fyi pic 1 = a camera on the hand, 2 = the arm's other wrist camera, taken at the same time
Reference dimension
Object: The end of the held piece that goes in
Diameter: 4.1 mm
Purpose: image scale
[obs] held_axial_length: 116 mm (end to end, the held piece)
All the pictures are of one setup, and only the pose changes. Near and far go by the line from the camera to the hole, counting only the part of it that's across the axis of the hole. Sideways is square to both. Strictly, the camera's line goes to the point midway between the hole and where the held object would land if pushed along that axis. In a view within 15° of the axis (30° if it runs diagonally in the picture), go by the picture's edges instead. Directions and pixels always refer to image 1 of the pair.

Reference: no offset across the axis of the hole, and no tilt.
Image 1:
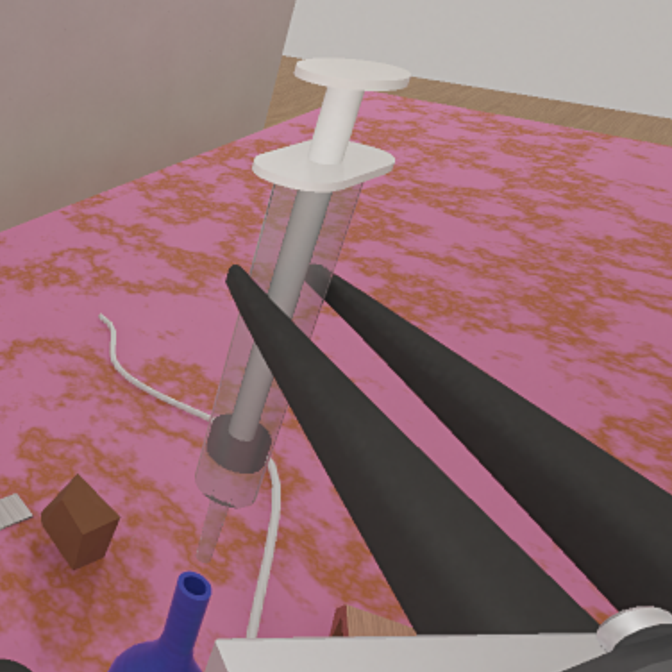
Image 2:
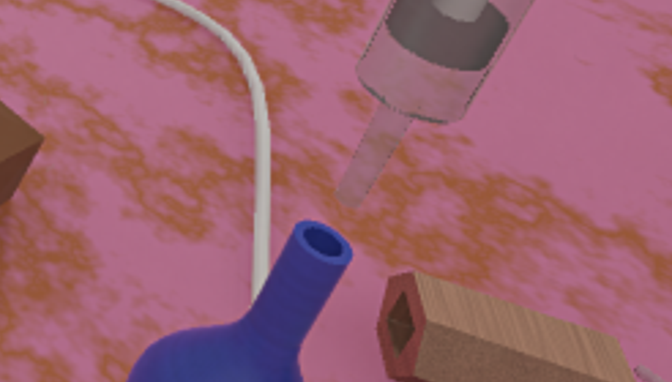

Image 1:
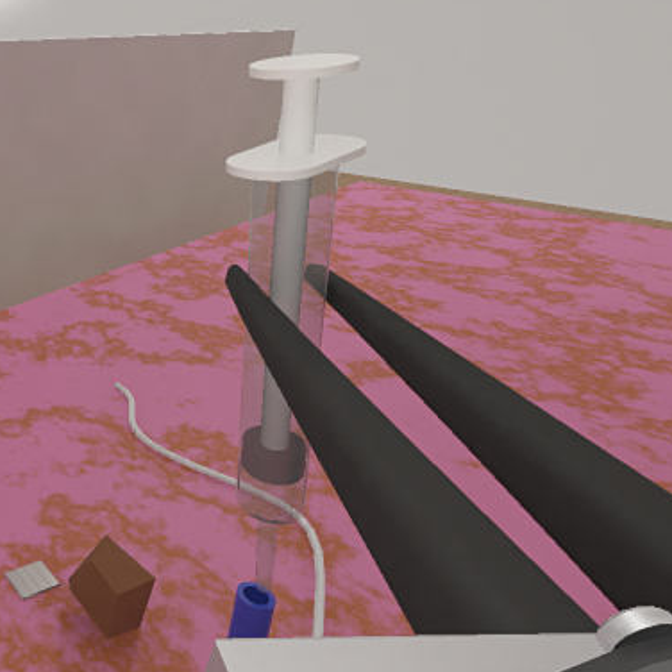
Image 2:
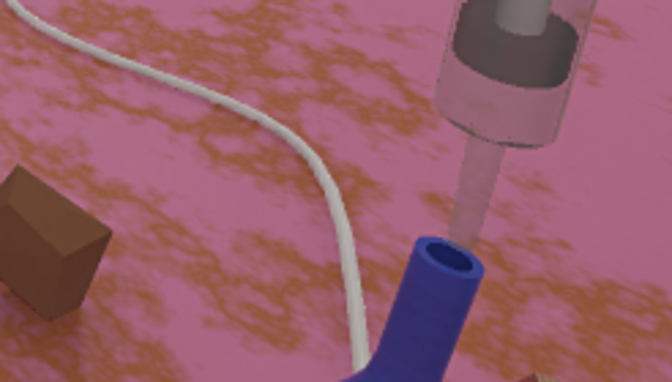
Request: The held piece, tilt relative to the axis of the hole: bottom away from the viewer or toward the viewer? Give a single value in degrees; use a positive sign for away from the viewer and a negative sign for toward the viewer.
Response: +5.8

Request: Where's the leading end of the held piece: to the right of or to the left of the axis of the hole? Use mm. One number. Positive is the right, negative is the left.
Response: +1
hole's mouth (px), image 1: (256,595)
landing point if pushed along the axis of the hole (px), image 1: (261,593)
